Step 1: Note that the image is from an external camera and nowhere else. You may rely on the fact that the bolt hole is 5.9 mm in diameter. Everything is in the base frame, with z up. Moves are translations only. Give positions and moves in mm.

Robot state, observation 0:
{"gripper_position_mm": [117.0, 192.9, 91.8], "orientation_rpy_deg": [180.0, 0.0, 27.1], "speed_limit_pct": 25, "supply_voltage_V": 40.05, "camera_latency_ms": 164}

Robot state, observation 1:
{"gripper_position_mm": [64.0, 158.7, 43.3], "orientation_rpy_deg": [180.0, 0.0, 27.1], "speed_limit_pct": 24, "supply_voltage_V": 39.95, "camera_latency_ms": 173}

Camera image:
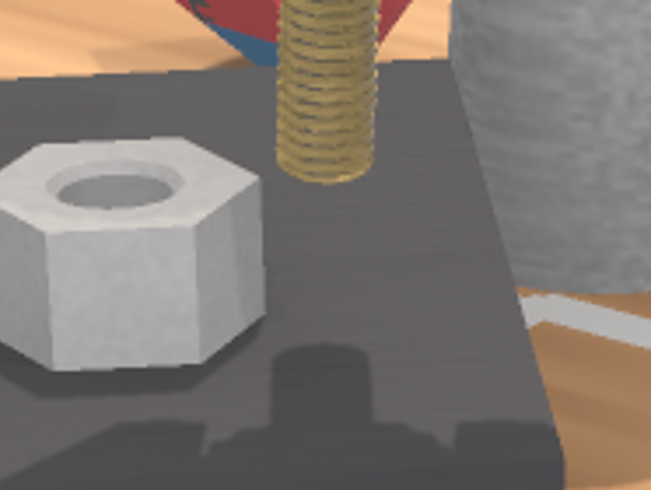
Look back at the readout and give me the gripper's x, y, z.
[64.0, 158.7, 43.3]
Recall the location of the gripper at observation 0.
[117.0, 192.9, 91.8]
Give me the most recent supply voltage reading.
39.95 V
